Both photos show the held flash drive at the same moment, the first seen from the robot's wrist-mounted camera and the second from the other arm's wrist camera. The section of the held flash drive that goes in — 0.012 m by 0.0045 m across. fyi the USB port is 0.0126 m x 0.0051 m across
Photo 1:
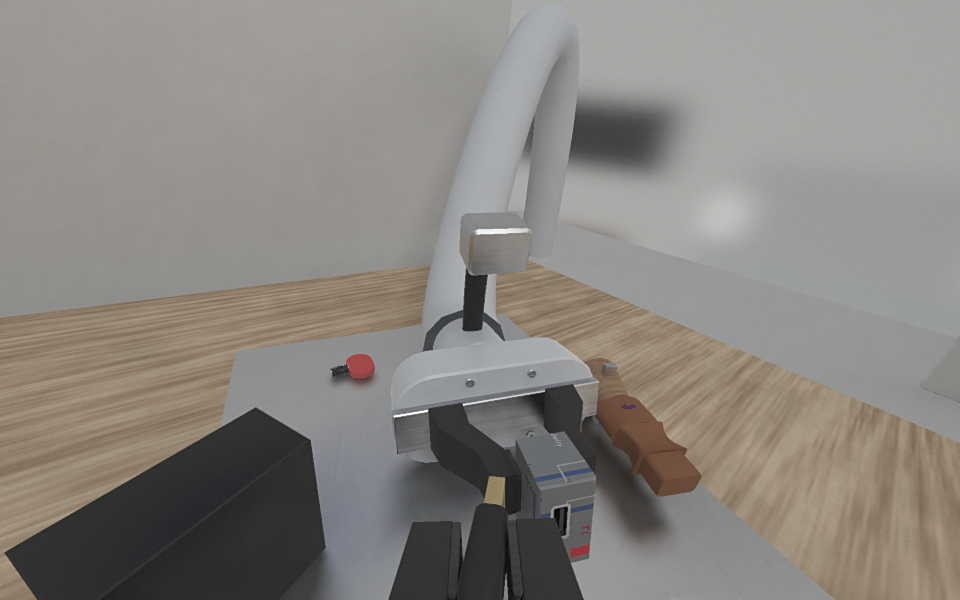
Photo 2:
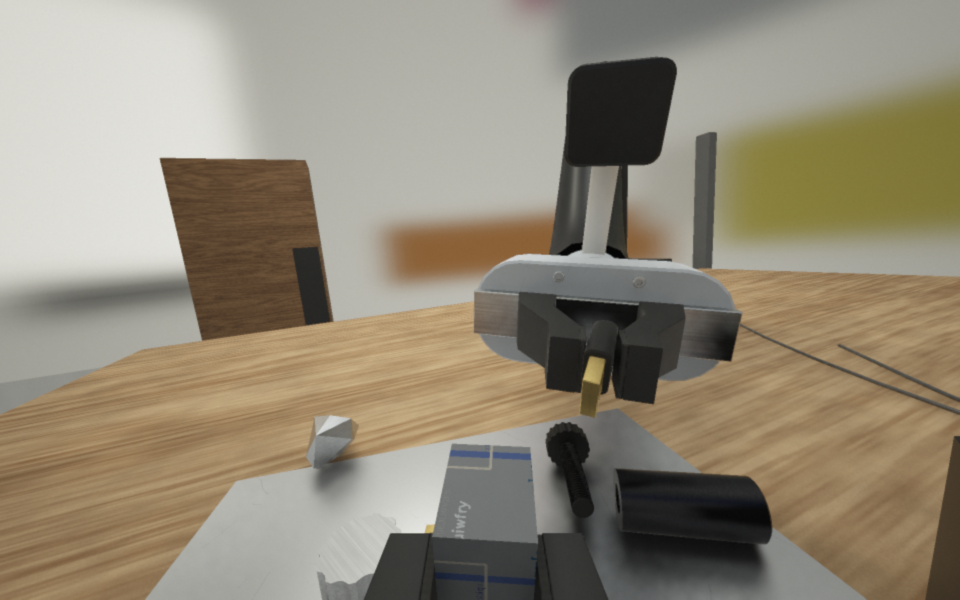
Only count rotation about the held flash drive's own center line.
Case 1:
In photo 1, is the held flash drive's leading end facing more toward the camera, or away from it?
away
